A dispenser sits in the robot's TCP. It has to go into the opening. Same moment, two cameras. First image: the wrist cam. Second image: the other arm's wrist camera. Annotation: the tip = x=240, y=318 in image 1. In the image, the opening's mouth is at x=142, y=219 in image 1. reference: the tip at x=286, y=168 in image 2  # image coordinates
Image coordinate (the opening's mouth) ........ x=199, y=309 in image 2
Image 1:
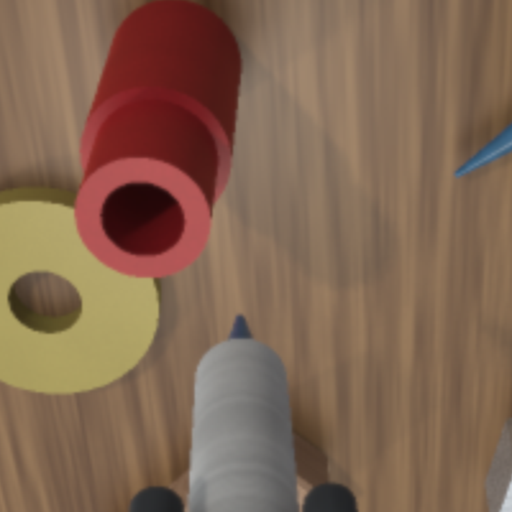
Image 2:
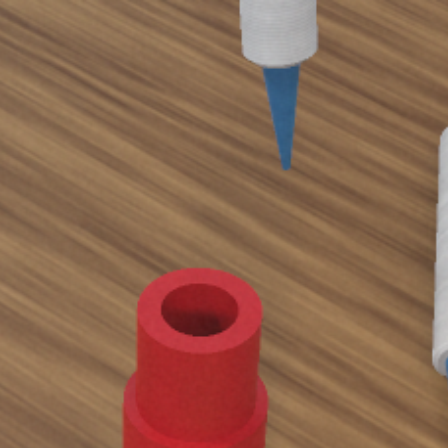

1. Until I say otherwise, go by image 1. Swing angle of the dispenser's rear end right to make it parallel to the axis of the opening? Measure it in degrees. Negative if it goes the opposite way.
-1
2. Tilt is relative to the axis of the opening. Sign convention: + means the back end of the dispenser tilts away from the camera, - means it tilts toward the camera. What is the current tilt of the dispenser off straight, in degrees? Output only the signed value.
-11
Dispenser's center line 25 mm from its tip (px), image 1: x=241, y=399
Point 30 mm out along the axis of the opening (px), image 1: x=118, y=335
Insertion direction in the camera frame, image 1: [0.00, -0.62, 0.78]
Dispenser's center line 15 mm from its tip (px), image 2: x=281, y=78
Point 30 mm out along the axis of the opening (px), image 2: x=206, y=158
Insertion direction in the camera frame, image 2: [0.01, 0.66, 0.75]
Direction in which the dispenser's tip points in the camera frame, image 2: [0.11, 0.78, 0.62]
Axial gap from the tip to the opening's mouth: 21 mm
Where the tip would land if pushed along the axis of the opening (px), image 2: x=277, y=273
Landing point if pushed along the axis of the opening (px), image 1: x=246, y=238
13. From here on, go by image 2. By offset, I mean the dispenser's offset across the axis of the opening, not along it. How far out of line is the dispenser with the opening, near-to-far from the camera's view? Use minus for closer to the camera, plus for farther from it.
+9 mm
